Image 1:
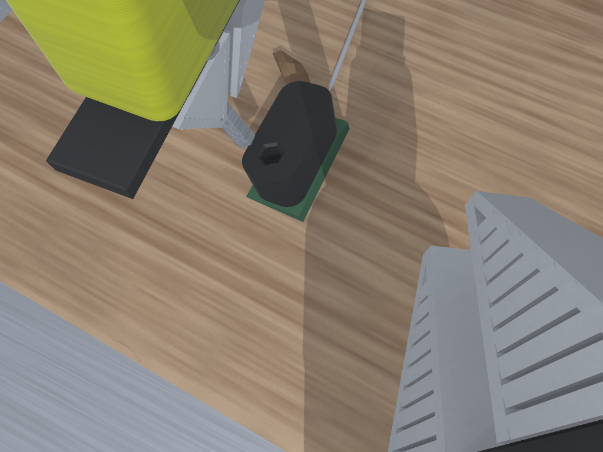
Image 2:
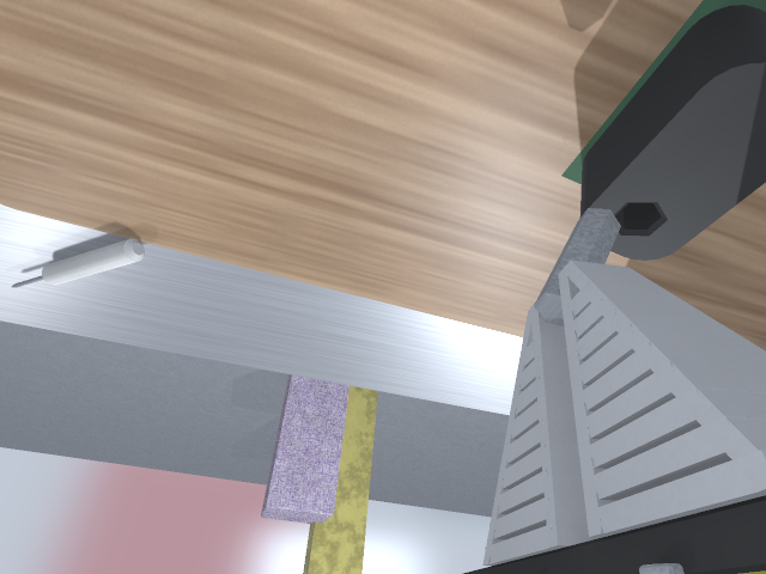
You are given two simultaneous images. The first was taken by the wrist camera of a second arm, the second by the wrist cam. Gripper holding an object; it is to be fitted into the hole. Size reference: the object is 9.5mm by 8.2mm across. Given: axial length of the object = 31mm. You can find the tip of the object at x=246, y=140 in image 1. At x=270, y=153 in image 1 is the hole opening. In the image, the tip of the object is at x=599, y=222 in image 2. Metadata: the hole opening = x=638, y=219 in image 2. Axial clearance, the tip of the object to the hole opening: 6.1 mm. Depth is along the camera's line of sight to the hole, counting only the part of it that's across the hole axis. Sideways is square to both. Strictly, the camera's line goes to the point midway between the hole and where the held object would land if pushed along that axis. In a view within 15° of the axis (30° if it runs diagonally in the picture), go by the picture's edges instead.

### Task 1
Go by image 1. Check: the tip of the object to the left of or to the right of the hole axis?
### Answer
Left
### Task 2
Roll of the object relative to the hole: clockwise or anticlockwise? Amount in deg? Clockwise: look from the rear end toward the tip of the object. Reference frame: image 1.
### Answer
Anticlockwise, 5.5°
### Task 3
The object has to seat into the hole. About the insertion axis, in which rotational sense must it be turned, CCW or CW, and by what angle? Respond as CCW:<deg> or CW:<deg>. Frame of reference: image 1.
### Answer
CW:5.5
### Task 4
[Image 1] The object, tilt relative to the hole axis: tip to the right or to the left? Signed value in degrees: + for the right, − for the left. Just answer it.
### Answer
11.6
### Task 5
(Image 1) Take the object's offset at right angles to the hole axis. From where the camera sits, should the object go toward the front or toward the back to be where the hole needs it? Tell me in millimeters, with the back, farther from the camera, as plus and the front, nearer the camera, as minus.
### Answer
-7.1 mm
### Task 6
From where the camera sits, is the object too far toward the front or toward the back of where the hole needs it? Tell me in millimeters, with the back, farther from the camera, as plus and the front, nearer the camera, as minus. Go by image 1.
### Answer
+7.1 mm
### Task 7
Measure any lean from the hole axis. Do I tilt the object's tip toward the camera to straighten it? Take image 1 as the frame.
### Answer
No.
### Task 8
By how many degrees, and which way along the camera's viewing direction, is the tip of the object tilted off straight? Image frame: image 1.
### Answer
11.7° toward the camera
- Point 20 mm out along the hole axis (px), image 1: x=258, y=125
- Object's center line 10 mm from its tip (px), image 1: x=233, y=125
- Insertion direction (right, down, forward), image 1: [0.18, 0.40, 0.90]
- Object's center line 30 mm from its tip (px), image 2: x=558, y=308
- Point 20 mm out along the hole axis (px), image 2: x=642, y=282
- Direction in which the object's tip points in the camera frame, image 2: [0.52, -0.64, 0.57]
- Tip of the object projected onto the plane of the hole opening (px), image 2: x=599, y=204
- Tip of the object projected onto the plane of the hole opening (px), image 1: x=250, y=148
